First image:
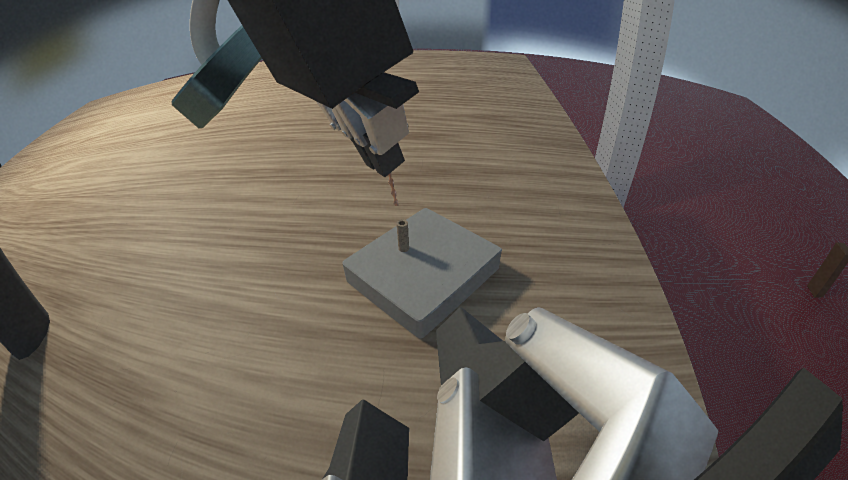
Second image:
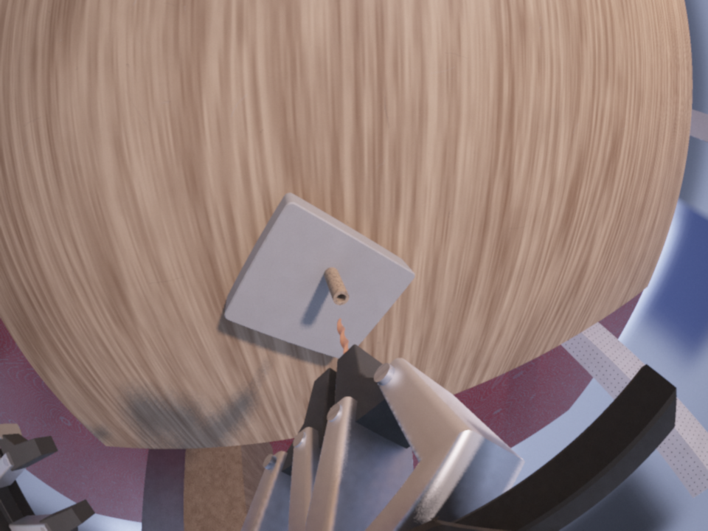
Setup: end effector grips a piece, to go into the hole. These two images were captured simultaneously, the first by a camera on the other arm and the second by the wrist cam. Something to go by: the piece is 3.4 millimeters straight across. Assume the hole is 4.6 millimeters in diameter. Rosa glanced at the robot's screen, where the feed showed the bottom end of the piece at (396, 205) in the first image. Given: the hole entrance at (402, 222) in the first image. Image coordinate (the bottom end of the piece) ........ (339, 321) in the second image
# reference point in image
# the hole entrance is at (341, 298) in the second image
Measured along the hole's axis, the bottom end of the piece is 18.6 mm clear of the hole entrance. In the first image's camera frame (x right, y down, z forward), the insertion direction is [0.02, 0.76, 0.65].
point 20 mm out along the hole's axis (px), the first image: (400, 199)
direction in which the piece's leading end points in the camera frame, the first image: [0.12, 0.70, 0.70]
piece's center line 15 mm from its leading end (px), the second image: (344, 343)
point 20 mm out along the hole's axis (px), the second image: (352, 324)
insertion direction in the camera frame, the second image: [-0.27, -0.47, 0.84]
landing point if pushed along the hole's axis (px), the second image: (330, 296)
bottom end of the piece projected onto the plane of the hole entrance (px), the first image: (398, 227)
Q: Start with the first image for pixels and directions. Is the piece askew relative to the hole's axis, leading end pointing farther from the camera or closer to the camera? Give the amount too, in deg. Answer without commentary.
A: farther, 4 degrees
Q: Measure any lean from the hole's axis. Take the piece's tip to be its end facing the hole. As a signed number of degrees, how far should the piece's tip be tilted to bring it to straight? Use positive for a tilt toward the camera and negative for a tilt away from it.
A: +4°
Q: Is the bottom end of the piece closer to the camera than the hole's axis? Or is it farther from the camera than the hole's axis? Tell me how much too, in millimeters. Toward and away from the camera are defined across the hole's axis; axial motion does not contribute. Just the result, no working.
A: closer, 4.8 mm
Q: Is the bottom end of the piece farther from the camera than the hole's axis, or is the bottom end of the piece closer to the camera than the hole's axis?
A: closer
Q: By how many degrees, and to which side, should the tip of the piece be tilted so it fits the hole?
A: 7° to the left
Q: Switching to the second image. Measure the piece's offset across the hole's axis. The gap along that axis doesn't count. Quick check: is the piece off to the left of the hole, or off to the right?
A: It's off to the left.
